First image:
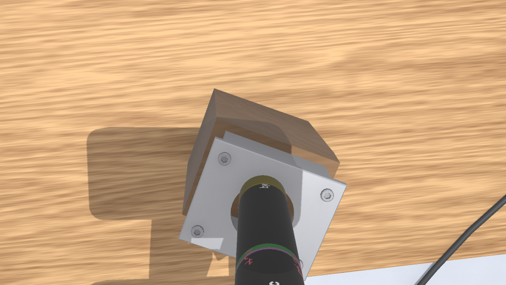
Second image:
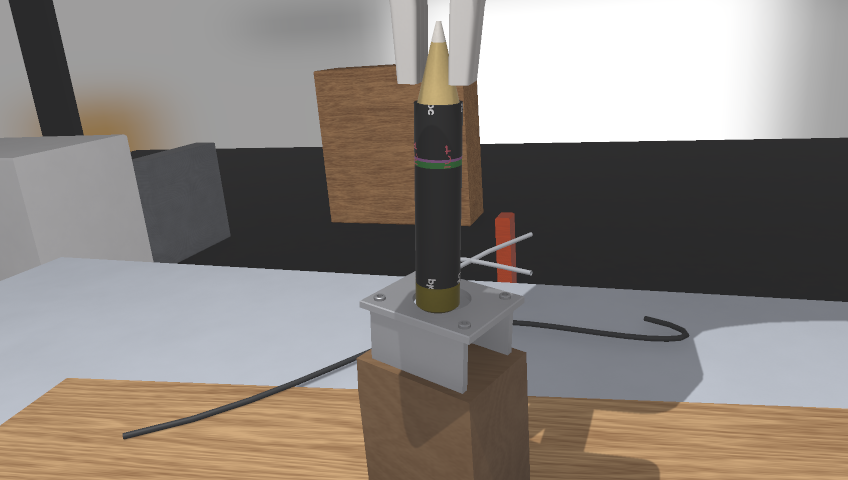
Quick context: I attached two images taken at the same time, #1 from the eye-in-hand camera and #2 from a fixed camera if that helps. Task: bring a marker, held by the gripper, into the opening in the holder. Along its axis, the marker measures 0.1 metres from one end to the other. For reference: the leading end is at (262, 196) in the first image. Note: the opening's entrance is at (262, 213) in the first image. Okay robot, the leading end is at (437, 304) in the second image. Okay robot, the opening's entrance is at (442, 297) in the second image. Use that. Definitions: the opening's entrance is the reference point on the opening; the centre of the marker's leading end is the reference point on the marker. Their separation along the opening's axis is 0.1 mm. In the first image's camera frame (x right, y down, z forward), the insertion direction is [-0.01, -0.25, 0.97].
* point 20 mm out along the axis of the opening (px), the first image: (264, 238)
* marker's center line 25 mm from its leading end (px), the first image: (264, 226)
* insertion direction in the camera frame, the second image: [0.00, 0.94, 0.35]
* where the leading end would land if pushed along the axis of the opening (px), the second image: (437, 305)
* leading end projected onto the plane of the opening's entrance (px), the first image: (262, 196)
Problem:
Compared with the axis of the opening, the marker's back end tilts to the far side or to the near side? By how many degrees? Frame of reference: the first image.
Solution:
0.0 deg
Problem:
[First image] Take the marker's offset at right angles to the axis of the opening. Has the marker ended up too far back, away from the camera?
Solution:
No
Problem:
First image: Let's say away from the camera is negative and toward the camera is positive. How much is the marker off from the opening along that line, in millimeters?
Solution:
+6.5 mm
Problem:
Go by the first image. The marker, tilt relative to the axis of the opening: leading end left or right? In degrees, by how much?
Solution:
0.0 deg
